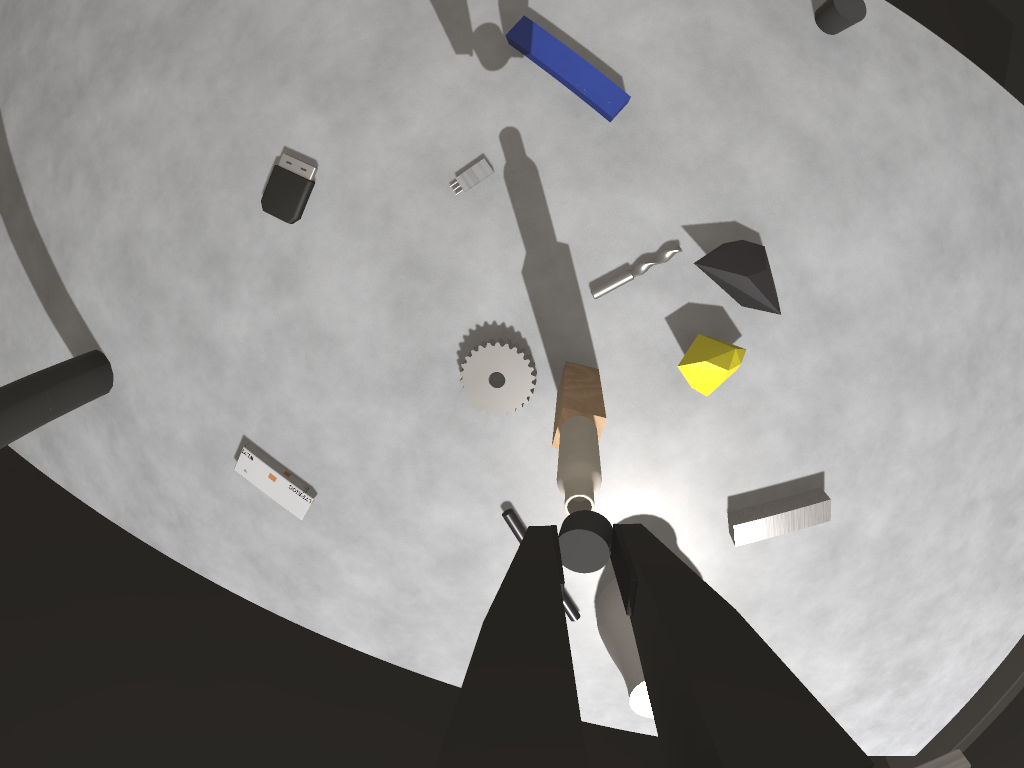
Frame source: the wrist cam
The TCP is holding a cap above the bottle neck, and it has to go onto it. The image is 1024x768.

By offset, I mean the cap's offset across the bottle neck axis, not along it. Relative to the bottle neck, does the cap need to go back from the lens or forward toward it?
Back from the lens, 12 mm.
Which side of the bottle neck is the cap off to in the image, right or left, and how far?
Right, 3 mm
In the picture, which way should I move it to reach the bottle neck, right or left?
left
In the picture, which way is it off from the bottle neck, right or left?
right
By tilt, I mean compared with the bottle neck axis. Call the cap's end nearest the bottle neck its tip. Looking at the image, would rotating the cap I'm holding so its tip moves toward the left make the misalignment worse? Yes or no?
No
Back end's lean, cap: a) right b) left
b
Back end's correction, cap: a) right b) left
a
